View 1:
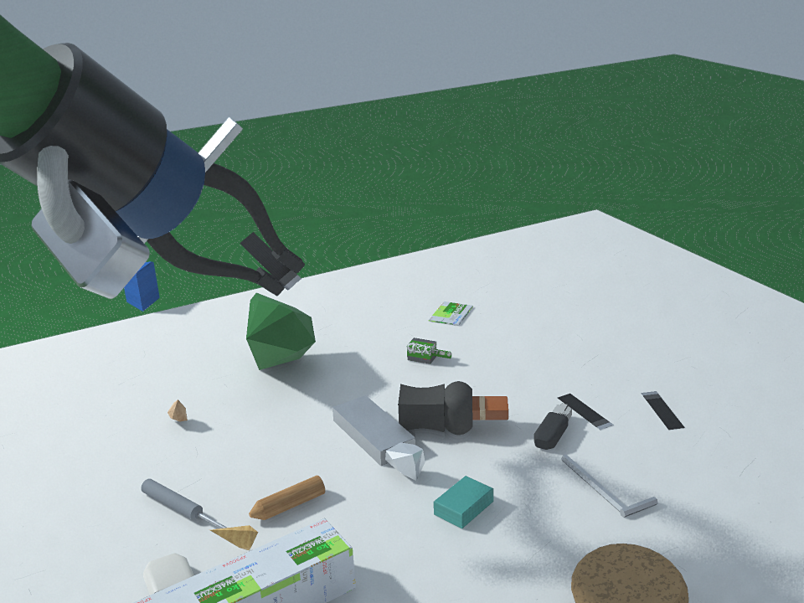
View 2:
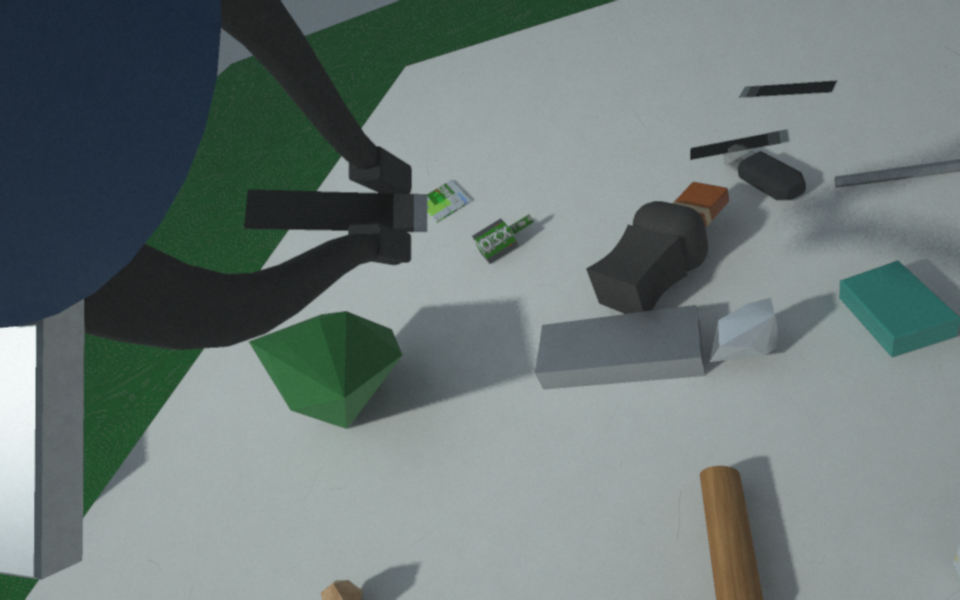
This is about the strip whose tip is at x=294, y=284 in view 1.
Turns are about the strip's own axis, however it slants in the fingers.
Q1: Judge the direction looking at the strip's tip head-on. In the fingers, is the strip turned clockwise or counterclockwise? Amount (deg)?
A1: Clockwise, 18°
